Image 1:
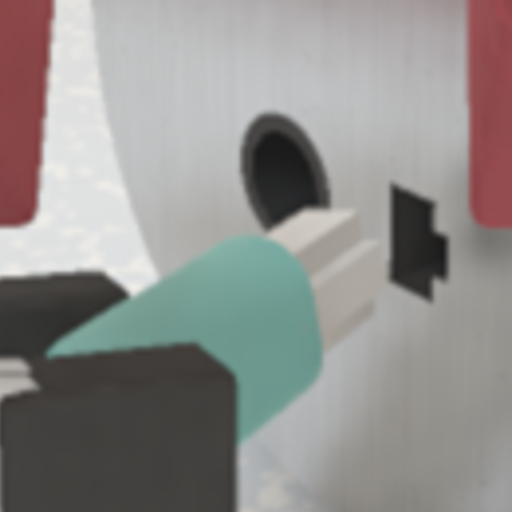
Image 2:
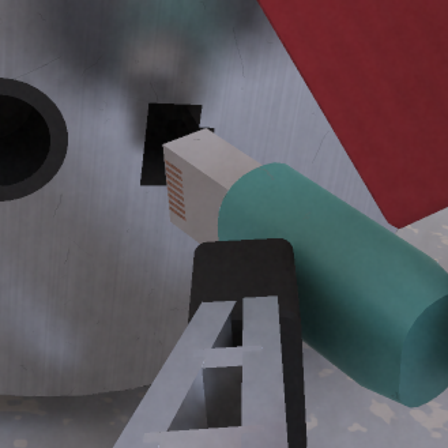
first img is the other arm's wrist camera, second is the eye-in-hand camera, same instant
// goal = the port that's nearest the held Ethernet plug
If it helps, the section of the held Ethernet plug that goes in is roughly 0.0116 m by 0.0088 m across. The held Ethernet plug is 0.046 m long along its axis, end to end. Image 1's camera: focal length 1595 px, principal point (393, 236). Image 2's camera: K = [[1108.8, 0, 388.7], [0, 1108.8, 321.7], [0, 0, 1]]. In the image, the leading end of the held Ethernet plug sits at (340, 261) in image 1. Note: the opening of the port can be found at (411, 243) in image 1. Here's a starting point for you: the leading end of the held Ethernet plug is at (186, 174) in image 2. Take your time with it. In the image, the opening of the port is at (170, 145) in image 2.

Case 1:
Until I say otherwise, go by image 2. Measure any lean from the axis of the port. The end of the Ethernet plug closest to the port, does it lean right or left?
It leans left.
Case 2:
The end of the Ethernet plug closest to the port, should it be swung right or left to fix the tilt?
It should be swung right.
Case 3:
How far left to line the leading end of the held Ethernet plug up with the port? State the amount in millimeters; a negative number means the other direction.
0.0
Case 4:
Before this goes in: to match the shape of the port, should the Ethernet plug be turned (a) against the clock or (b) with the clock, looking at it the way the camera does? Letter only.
b
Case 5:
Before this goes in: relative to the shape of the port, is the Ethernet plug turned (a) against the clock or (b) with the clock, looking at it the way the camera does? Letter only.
a
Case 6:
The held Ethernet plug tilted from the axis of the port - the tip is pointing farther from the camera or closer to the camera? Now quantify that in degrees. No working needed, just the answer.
10° closer
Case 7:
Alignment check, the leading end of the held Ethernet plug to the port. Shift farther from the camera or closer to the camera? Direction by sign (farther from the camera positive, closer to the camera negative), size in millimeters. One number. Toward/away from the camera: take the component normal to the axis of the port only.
0.8
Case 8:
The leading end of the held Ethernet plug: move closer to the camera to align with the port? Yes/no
No
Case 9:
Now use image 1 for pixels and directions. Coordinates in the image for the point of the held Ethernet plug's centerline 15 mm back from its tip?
(266, 314)
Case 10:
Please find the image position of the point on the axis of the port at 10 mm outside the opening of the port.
(342, 268)
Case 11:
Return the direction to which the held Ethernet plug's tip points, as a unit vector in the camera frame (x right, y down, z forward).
[0.46, -0.34, 0.82]
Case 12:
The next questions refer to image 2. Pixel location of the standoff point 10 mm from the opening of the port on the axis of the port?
(189, 179)
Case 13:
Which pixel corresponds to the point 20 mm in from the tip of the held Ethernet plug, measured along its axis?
(283, 242)
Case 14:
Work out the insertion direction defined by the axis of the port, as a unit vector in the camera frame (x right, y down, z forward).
[-0.39, -0.56, 0.73]
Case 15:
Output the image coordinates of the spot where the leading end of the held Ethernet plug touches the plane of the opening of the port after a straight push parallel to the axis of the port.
(168, 141)
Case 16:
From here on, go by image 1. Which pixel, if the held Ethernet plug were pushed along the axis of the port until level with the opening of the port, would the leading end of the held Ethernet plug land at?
(409, 236)
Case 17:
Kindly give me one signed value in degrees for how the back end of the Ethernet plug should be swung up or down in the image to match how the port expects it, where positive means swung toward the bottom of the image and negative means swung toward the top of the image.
-9°
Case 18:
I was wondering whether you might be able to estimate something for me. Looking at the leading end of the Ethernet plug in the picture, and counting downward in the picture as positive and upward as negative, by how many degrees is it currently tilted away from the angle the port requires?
-9°
